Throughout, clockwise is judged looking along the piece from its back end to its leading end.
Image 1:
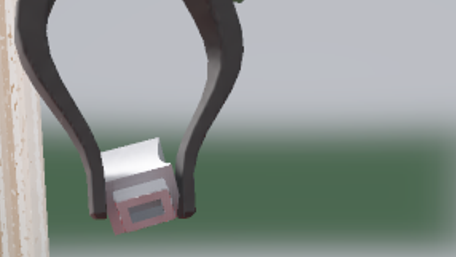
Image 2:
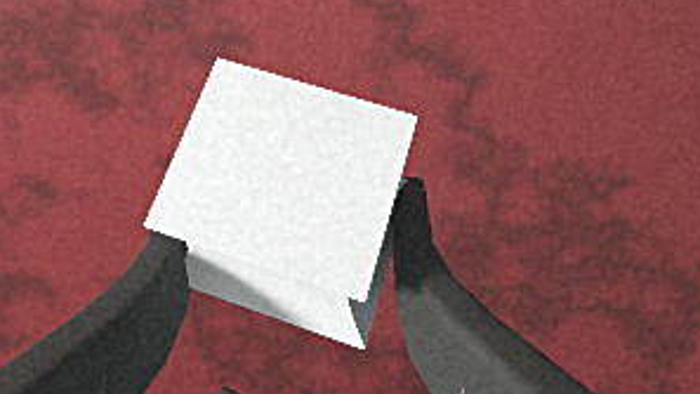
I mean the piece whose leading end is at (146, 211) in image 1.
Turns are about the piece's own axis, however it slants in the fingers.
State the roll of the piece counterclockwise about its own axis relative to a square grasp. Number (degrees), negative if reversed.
-19
